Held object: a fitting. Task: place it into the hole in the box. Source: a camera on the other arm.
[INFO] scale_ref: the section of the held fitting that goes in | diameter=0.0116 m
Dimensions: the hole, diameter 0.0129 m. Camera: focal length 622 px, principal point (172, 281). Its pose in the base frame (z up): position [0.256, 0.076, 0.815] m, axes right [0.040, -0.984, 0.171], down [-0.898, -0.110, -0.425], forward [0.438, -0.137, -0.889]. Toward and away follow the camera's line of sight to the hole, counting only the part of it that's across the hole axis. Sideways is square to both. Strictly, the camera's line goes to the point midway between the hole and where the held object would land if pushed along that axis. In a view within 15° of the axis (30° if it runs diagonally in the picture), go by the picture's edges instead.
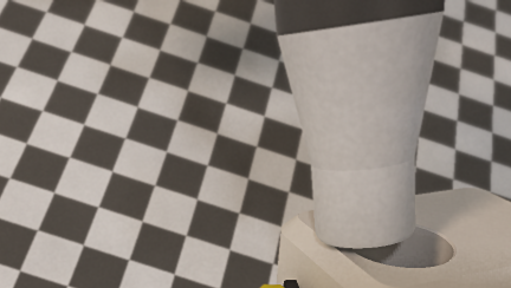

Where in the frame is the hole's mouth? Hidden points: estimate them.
(398, 242)
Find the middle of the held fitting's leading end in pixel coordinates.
(364, 233)
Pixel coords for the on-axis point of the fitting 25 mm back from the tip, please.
(356, 13)
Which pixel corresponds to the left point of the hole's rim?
(345, 234)
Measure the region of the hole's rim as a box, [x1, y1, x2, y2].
[344, 220, 454, 266]
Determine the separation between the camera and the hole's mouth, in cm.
8.2 cm
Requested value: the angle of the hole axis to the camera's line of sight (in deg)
65.3 degrees
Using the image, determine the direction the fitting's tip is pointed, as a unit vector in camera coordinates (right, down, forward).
[0.14, 0.93, 0.35]
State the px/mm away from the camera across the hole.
3.4
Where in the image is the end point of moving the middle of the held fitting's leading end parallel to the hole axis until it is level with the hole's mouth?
(362, 242)
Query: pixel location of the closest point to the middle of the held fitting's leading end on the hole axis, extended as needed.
(400, 232)
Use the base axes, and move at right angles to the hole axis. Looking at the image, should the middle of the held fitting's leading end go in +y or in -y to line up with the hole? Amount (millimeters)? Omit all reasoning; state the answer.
-y, 4.3 mm
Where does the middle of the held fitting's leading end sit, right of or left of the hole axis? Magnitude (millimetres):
Left, 4.1 mm
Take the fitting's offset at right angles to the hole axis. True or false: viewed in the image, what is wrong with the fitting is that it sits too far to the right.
False
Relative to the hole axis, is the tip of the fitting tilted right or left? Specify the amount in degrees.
Right, 10.3 degrees
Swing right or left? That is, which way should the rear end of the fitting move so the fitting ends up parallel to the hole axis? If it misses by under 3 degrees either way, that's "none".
Right
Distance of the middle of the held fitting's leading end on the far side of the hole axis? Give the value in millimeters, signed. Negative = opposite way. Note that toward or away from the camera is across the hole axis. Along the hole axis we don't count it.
-1.6
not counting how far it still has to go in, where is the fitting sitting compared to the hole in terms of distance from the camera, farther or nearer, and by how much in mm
nearer, 1.6 mm
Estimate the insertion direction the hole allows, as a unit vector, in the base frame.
[-0.56, -0.17, -0.81]
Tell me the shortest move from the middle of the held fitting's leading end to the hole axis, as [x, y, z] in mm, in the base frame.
[0.2, -4.3, 0.7]
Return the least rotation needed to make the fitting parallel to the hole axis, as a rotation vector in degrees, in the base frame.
[7, -9, -3]
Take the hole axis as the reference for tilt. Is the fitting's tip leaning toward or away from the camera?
It's leaning toward the camera.
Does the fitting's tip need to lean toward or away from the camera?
It needs to lean away from the camera.
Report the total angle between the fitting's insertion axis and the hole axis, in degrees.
11.8 degrees
